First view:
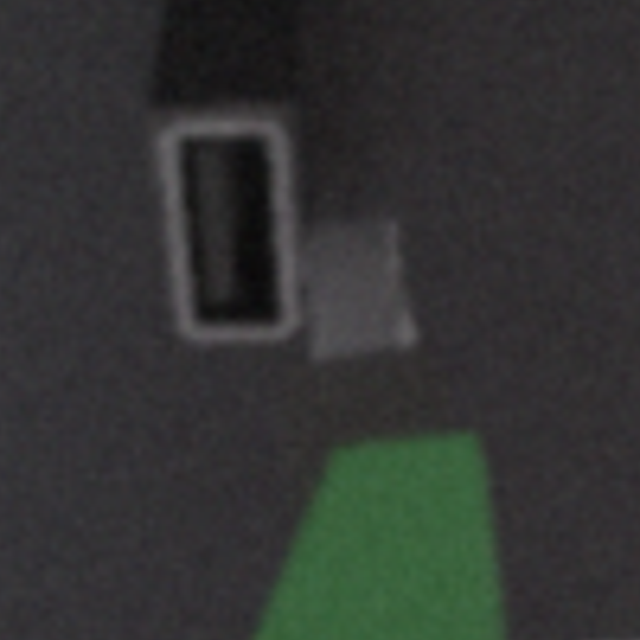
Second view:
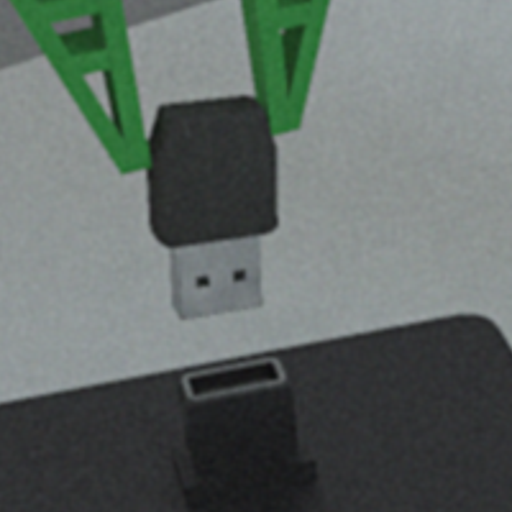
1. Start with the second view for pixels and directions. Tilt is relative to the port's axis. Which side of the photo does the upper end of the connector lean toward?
The right.

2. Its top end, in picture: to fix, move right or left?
left

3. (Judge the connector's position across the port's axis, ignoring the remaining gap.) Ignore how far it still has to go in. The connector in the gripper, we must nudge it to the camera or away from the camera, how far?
To the camera, 6.9 mm.

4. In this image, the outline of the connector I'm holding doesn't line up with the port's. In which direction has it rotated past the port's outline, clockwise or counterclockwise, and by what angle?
Counterclockwise, 6.6°.

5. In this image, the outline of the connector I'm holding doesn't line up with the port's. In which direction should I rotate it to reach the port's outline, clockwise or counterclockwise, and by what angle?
Clockwise, 6.6°.

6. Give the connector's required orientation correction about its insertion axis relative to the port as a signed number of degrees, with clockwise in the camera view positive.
6.6°

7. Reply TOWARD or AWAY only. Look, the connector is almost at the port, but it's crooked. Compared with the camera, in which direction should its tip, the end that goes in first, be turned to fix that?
AWAY

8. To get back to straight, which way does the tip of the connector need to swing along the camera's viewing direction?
Away from the camera

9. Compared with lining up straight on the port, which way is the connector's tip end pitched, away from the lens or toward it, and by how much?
Toward the lens, 4.6°

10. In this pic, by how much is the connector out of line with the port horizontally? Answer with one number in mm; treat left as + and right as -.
+1.1 mm
